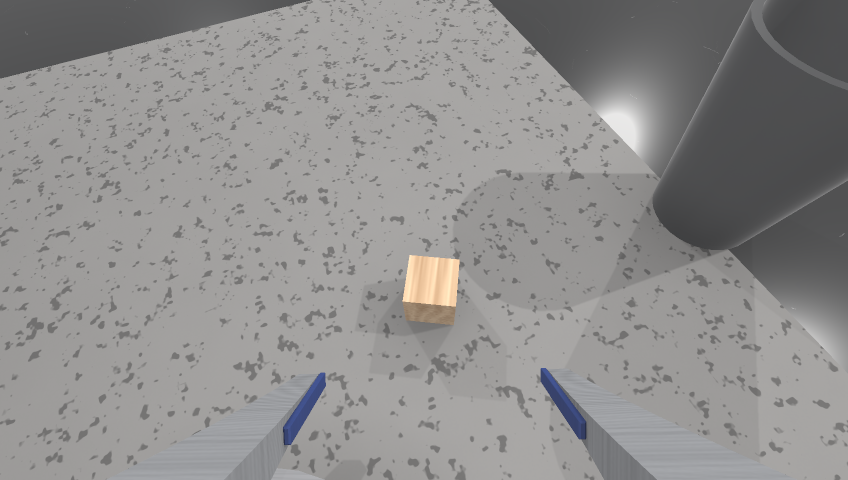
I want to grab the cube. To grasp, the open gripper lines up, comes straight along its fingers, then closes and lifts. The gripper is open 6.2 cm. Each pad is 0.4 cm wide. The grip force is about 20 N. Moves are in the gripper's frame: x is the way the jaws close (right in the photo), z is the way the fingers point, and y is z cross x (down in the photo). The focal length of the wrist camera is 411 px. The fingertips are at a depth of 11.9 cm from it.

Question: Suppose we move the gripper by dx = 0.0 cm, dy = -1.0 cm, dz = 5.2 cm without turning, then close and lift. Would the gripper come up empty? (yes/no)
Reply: yes

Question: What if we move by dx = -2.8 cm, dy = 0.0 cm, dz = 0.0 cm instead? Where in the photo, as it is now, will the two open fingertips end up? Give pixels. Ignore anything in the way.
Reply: (230, 382) and (443, 377)

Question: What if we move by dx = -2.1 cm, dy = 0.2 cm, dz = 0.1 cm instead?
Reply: (253, 386) and (465, 382)

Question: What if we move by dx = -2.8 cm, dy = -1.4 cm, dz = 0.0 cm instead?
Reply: (228, 334) and (443, 329)

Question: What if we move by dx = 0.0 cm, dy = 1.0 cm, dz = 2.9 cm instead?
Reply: (346, 374) and (518, 370)

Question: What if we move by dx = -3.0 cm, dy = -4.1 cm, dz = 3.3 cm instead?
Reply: (262, 235) and (432, 231)

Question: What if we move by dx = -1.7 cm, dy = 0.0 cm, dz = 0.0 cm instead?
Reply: (266, 380) and (480, 376)

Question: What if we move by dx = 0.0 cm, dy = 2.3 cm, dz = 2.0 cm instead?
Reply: (343, 421) and (524, 418)

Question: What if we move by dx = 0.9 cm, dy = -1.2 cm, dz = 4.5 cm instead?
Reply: (374, 303) and (530, 300)
